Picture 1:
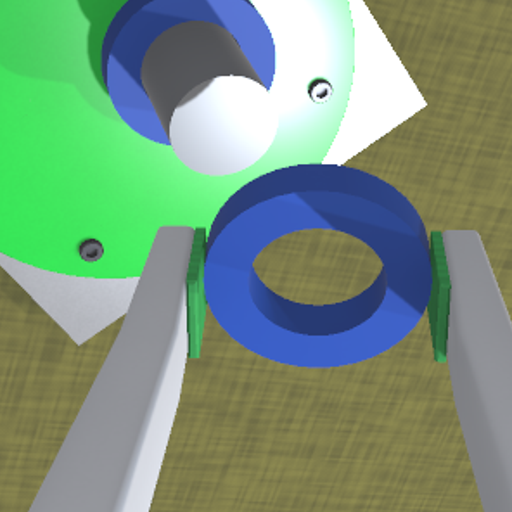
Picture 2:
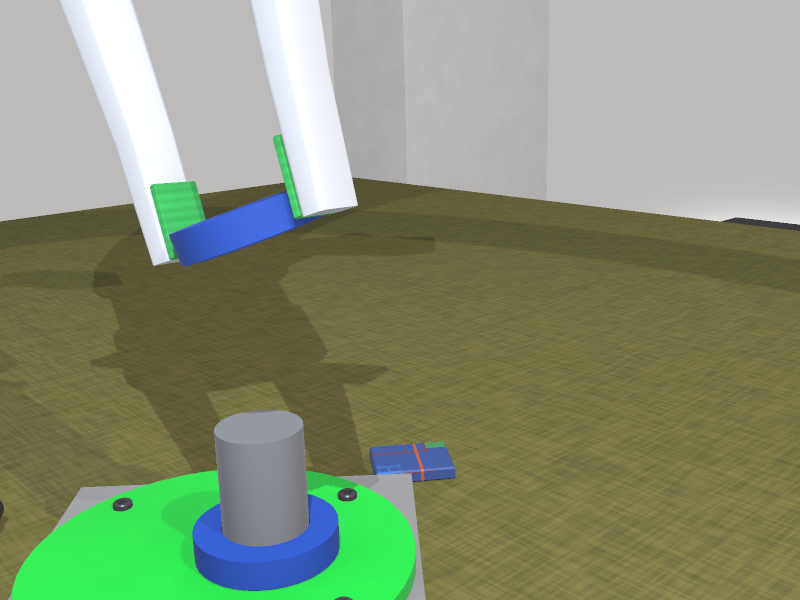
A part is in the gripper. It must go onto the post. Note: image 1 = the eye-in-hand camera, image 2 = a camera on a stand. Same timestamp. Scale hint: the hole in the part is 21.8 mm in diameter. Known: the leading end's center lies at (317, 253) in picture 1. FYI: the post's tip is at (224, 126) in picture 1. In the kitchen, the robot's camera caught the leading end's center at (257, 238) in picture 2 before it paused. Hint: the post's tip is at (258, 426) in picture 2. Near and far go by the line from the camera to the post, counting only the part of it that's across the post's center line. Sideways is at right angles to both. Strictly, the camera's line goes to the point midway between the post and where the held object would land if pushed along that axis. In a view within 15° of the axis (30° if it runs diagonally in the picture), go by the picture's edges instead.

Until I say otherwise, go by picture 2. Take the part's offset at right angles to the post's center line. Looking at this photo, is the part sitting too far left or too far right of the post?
It's sitting too far right.

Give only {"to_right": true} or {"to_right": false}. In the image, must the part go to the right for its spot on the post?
{"to_right": false}

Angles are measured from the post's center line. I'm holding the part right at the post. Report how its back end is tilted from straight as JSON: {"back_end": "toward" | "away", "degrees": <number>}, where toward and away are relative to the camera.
{"back_end": "away", "degrees": 8}

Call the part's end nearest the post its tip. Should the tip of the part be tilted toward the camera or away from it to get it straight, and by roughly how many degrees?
Away from the camera, 8°

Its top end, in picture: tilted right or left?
left

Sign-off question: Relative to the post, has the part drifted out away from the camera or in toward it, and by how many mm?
In toward the camera, 2.3 mm

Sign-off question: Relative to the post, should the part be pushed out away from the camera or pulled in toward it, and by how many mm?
Out away from the camera, 2.3 mm
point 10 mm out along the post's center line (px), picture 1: (238, 151)
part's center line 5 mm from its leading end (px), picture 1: (317, 273)
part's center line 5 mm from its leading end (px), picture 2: (249, 217)
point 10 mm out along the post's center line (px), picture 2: (256, 387)
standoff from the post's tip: 46.3 mm
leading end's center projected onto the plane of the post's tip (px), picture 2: (270, 428)
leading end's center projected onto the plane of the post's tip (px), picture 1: (242, 124)

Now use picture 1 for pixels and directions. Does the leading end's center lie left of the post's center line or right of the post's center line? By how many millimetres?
right, 3.2 mm

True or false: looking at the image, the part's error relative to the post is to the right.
True
